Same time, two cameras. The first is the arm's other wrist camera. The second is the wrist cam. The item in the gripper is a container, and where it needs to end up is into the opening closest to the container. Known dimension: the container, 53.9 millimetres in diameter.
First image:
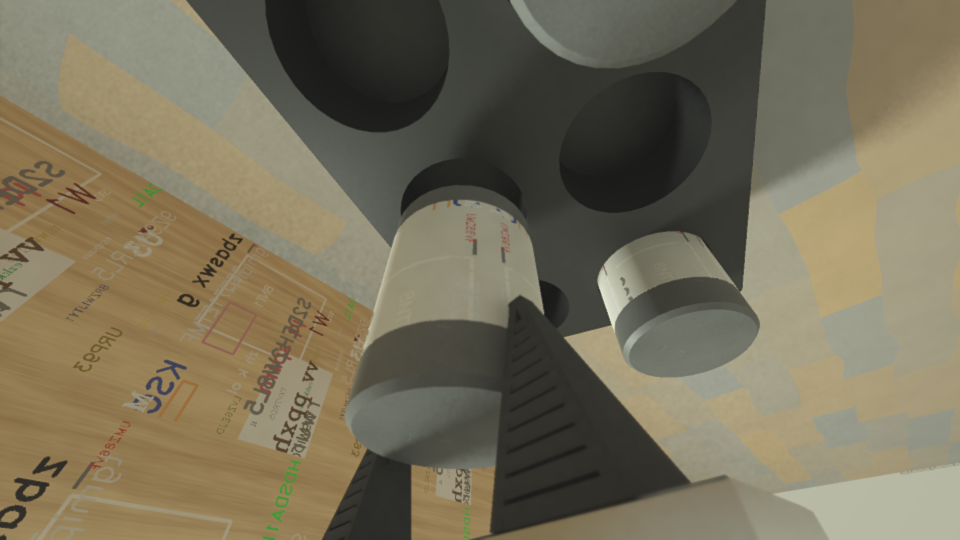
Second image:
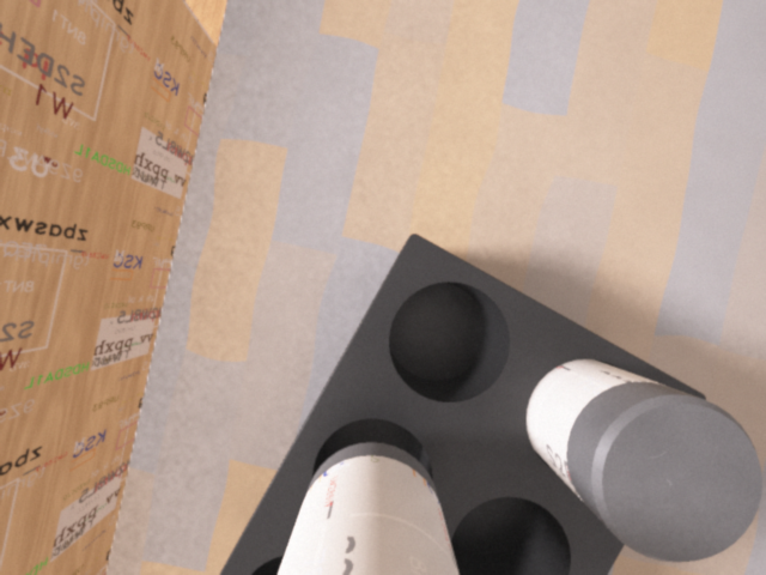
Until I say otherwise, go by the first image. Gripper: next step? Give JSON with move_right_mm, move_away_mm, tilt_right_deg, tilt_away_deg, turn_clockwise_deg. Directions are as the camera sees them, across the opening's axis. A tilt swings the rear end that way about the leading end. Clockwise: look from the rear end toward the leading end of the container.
{"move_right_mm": -0.6, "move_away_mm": 0.2, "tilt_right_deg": 0, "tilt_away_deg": 0, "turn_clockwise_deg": 0}
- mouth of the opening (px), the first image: (463, 217)
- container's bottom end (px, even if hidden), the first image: (464, 241)
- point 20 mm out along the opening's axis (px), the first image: (462, 246)
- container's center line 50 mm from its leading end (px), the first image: (458, 343)
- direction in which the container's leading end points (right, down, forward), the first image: [0.00, -0.69, 0.72]
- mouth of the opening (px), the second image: (372, 478)
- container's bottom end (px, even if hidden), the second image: (372, 505)
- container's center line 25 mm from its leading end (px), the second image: (370, 561)
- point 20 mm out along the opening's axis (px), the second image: (370, 510)
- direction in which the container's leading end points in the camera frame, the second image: [0.01, 0.00, 1.00]
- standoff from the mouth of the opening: 17 mm
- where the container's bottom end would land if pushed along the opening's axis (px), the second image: (373, 479)
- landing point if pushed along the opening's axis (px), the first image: (465, 217)

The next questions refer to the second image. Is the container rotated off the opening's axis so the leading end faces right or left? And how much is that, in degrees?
0°
